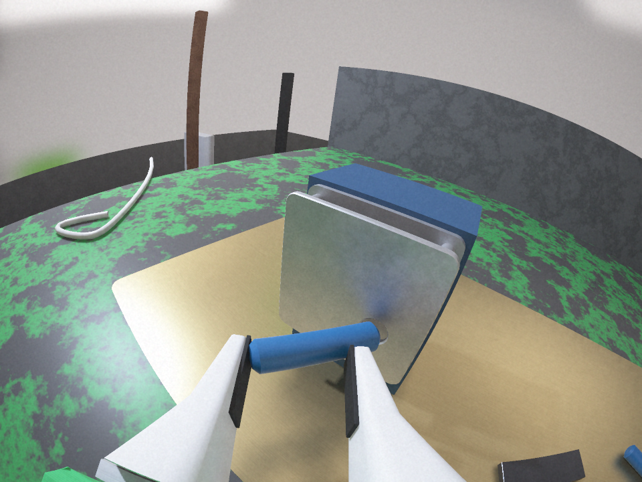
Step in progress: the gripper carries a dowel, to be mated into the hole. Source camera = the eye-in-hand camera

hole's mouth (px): (372, 331)
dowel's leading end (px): (374, 335)
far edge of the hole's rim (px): (367, 339)
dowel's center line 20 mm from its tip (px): (320, 346)
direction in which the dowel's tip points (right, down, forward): [0.92, -0.01, 0.40]
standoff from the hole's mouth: 4 mm
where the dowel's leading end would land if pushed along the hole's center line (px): (379, 328)
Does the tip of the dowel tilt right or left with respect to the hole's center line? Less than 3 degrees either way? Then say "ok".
right
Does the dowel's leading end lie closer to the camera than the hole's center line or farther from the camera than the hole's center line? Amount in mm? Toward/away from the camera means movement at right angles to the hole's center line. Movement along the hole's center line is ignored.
3 mm closer
